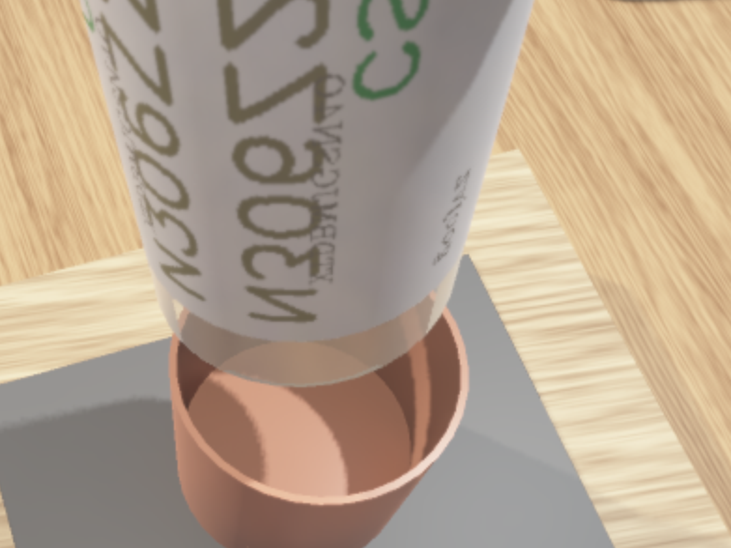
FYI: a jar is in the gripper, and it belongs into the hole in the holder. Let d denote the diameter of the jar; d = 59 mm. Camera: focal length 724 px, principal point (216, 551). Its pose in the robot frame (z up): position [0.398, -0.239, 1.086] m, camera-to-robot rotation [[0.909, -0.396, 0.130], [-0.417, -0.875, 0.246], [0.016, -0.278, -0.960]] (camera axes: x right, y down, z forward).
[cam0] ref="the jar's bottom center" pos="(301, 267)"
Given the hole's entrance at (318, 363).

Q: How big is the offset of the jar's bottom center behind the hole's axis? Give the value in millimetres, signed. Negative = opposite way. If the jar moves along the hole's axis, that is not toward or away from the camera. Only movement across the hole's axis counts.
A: +8
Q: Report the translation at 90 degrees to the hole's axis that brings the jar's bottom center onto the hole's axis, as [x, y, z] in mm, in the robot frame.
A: [1.7, -11.1, 0.0]
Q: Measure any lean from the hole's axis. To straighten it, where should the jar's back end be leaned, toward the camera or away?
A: It should be leaned toward the camera.
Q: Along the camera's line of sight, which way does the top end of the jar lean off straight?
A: Away from the camera
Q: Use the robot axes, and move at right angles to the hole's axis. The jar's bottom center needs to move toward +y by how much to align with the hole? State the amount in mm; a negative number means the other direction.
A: -11
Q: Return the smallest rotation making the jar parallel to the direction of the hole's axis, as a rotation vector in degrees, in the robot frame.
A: [8, 4, 0]
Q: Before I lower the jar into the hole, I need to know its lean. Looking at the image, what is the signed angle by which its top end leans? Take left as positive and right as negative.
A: 8°
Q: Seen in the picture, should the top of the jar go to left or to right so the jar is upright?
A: right
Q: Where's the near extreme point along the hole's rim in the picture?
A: (289, 492)
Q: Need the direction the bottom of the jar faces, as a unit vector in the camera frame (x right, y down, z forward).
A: [0.10, 0.37, 0.92]
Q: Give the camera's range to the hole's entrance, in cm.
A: 16.8 cm
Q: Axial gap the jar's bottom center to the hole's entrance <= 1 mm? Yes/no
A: No
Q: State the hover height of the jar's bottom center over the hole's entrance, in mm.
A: 20 mm
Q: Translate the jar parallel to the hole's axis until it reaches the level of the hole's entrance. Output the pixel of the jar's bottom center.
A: (289, 326)
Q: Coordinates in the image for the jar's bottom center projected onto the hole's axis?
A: (334, 308)
